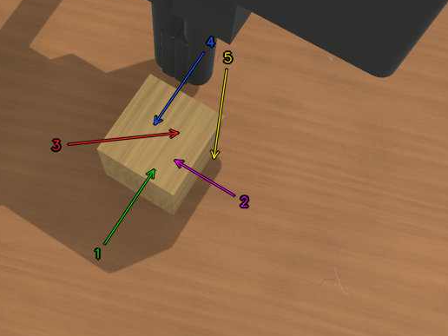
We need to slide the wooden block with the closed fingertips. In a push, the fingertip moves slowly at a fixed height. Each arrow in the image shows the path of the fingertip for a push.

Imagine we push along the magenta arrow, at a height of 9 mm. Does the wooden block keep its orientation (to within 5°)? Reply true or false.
true
